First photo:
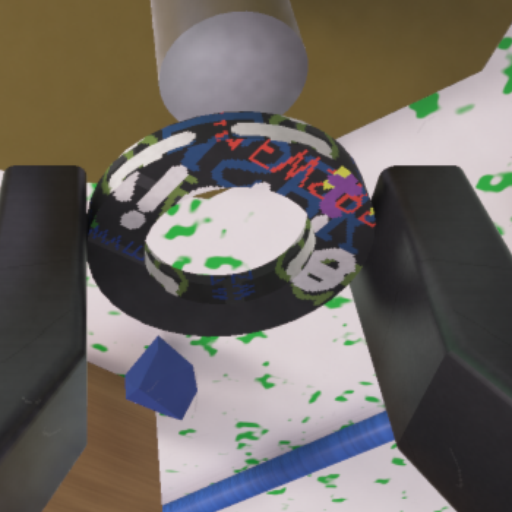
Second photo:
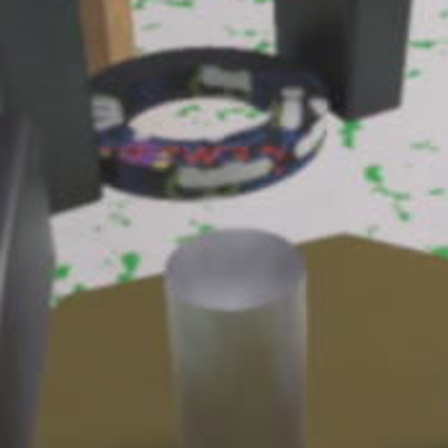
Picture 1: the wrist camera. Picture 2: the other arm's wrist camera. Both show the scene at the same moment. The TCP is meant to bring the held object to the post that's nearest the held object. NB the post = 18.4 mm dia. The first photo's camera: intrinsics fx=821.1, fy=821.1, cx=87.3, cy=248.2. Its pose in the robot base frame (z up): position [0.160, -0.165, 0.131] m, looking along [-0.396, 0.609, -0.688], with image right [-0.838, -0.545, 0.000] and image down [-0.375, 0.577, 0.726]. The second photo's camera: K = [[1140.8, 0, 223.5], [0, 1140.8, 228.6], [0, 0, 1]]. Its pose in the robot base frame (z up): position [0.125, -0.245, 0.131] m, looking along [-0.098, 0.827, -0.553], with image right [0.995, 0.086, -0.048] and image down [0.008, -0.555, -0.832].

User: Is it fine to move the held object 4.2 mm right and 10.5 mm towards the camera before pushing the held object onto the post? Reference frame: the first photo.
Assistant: Yes. It's already straight, so go ahead.
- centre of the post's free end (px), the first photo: x=232, y=77
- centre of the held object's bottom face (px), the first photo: x=223, y=220
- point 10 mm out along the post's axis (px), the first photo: x=243, y=127
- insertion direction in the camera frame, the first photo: [0.00, -0.73, 0.69]
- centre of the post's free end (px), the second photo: x=234, y=266
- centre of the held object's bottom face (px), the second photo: x=197, y=134
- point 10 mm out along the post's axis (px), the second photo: x=231, y=201
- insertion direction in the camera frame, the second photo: [0.05, 0.83, 0.55]
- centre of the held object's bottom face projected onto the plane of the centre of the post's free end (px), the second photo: x=204, y=223
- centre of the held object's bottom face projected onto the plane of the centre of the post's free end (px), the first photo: x=212, y=147
